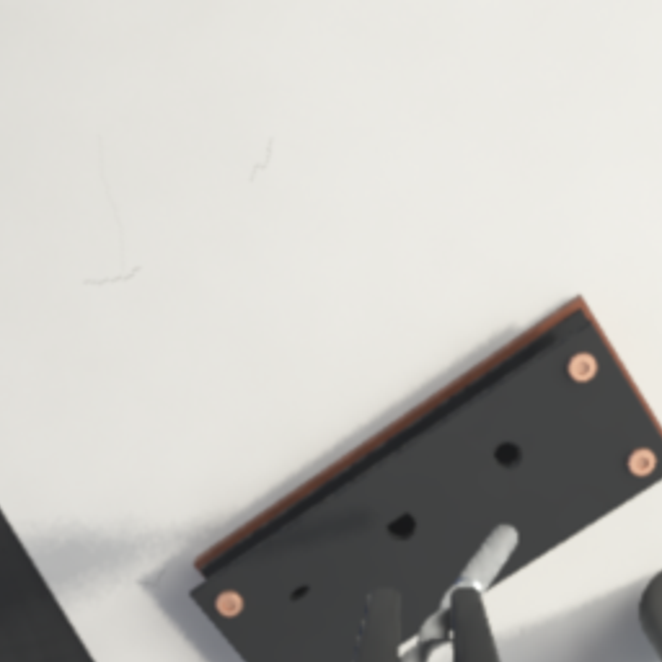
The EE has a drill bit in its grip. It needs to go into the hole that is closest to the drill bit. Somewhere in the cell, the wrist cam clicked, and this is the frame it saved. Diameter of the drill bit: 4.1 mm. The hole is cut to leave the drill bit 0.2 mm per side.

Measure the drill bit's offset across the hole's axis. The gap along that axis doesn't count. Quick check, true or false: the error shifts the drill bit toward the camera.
False

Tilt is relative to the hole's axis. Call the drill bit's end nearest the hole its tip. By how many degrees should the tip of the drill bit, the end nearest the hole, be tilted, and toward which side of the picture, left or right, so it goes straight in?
17° to the left

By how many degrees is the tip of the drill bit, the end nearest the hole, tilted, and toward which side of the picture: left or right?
17° to the right

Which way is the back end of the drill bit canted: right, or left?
It's canted left.

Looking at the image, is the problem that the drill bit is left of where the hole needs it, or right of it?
It's left of it.

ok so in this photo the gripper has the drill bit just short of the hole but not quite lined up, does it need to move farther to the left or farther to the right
farther to the right

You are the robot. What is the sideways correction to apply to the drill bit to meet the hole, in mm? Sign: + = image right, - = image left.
+3 mm
